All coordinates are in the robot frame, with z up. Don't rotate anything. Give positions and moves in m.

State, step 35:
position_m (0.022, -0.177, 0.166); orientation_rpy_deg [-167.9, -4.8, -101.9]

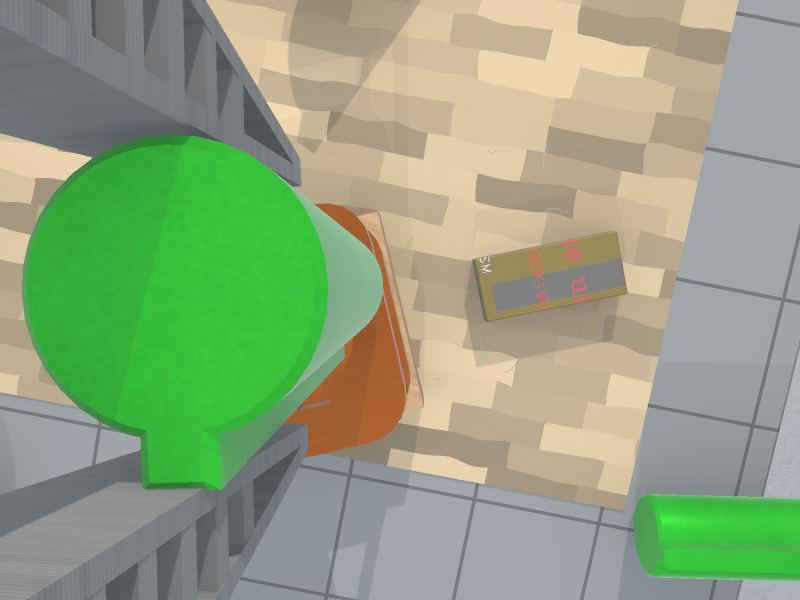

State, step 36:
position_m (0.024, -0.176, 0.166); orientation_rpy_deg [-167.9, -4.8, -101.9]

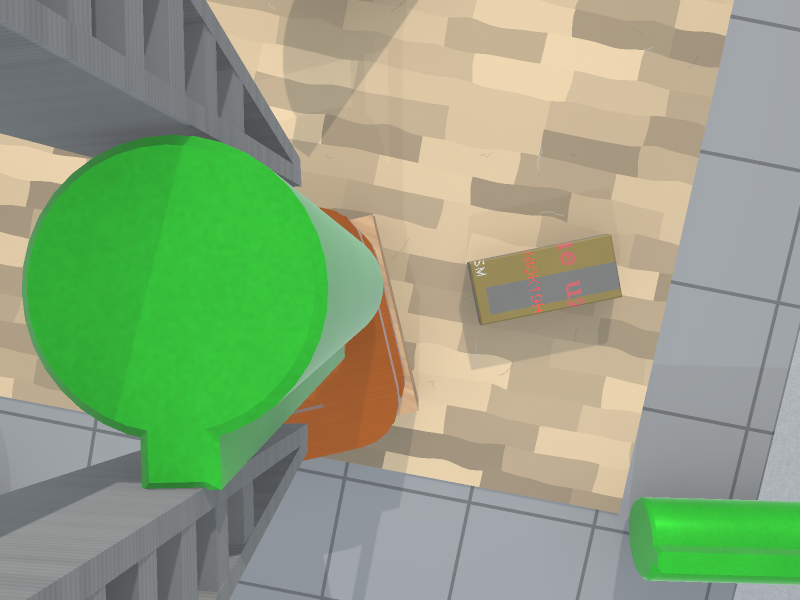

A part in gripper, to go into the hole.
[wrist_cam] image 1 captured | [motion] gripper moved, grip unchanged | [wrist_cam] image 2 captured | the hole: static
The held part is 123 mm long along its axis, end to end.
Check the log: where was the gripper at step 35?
(0.022, -0.177, 0.166)
